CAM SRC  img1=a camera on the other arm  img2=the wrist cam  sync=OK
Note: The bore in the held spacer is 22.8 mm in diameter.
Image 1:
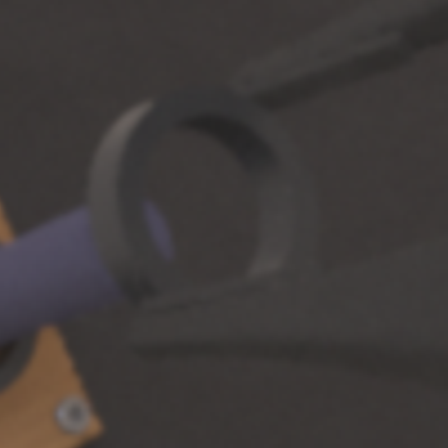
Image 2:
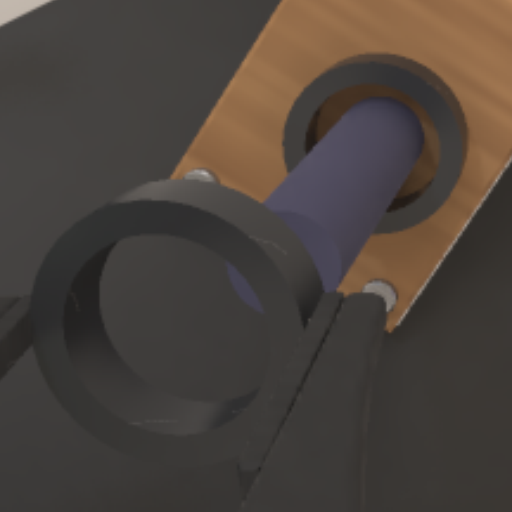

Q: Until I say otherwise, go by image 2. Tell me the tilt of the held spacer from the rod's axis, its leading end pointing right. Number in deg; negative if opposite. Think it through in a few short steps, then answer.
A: Leading end at (196, 307)
10 mm back along its center line: (154, 347)
If it were straight, that would be at (162, 347)
The difference has a component of 8.4 px left
At about 9.62 px/mm, that's 8.4 / 9.62 = 0.9 mm
Its back end leans asin(0.9 / 10) = 5° that way, so its leading end points right
So: 5
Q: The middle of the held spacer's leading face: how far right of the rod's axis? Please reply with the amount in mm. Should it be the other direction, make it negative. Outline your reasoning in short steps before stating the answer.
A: Leading end at (196, 307), rod at (284, 265)
Gap along the axis ≈ 20.5 mm
Pushed straight on, it lands at (254, 241)
Its miss has a component of 27.7 px left
Scale that way ≈ 7.81 px/mm
Offset = 27.7 / 7.81 = 3.5 mm
So: -3.5
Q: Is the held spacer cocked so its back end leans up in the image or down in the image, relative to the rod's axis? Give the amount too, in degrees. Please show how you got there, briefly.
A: Leading end at (196, 307)
10 mm back along its center line: (154, 347)
If it were straight, that would be at (162, 347)
The difference has a component of 0.5 px up in the image
At about 8.98 px/mm, that's 0.5 / 8.98 = 0.1 mm
Its back end leans asin(0.1 / 10) = 1° that way, so its leading end points down in the image
So: 1 deg up
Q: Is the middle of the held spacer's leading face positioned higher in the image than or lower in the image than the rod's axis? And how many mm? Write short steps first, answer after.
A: Leading end at (196, 307), rod at (284, 265)
Gap along the axis ≈ 20.5 mm
Pushed straight on, it lands at (254, 241)
Its miss has a component of 23.9 px up in the image
Scale that way ≈ 7.39 px/mm
Offset = 23.9 / 7.39 = 3.2 mm
So: 3.2 mm higher
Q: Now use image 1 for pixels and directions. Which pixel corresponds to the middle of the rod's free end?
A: (129, 242)
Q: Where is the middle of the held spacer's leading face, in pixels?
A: (188, 213)
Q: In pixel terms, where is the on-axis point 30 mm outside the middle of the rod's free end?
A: (261, 186)
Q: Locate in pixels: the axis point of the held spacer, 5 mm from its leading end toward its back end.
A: (210, 206)
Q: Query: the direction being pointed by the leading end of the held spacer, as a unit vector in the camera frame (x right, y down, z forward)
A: [-0.49, 0.25, 0.83]
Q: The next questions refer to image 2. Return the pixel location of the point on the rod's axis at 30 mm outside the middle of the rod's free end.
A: (200, 374)
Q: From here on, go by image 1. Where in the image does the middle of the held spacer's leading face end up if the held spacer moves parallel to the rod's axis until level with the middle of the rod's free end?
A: (103, 250)
